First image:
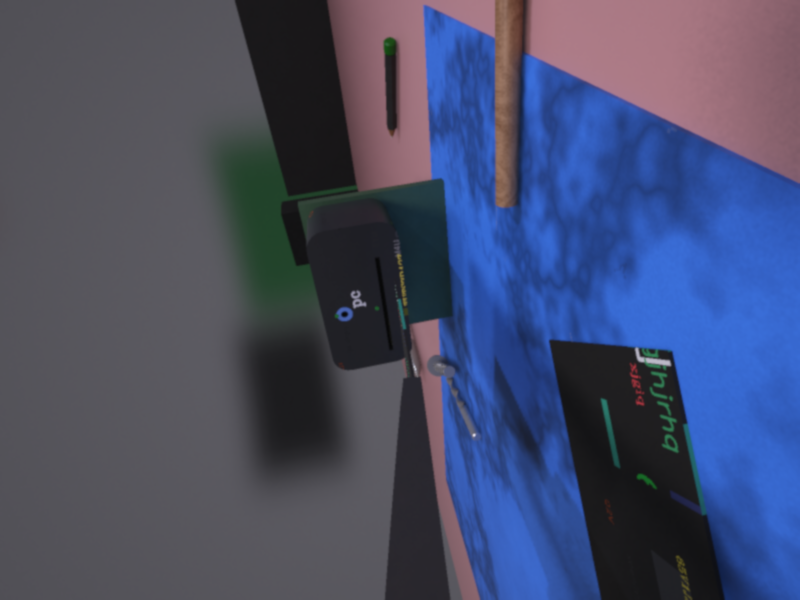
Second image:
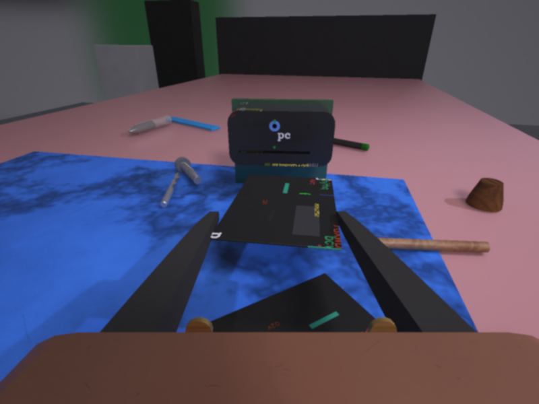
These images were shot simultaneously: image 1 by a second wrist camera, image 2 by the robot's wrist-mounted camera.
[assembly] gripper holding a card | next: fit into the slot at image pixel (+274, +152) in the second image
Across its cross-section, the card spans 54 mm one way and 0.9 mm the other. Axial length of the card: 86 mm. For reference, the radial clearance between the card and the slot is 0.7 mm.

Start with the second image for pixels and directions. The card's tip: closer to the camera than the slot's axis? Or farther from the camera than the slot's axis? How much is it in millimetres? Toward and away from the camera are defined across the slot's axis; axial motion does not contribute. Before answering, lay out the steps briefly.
The second image: leading end at (290, 177), slot at (274, 152)
The first image: leading end at (402, 332), slot at (384, 306)
Let g be the gap along the axis, d the offset away from the second image's camera, and s the offset to the right in the second image
s ≈ 12.3 mm
In the second image it looks 14.8 mm out along the axis: 0.31 g + 0.95 d - 0.08 s = 14.8
In the first image it looks 12.2 mm out along the axis: 0.53 g + 0.11 d - 0.84 s = 12.2
Solving: g = 41.9 mm, d = 2.9 mm
Answer: farther, 2.9 mm

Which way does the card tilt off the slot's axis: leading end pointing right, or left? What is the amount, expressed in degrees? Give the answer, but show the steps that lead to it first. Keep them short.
Leading end at (290, 177)
50 mm back along its center line: (282, 207)
If it were straight, that would be at (290, 214)
The difference has a component of 8.5 px left
At about 1.95 px/mm, that's 8.5 / 1.95 = 4.4 mm
Its rear end leans asin(4.4 / 50) = 5° that way, so its leading end points right
Answer: right, 5°

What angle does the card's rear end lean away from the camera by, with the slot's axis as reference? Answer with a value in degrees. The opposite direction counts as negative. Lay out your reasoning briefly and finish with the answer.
If it were straight, the card would be seen about 23° from end-on
It's seen about 19° from end-on
Its rear end leans 23 - 19 = 4° closer to the camera, so its leading end points farther from the camera
Answer: -4
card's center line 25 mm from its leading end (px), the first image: (410, 376)
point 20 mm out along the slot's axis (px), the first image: (390, 328)
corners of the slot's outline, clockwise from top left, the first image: (374, 258), (379, 257), (393, 349), (389, 350)
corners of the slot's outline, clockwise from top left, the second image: (239, 150), (309, 151), (309, 154), (239, 152)
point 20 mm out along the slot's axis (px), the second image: (273, 160)
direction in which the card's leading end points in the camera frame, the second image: [0.14, -0.39, 0.91]
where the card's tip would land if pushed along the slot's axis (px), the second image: (289, 156)
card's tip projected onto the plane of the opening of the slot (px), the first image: (387, 284)
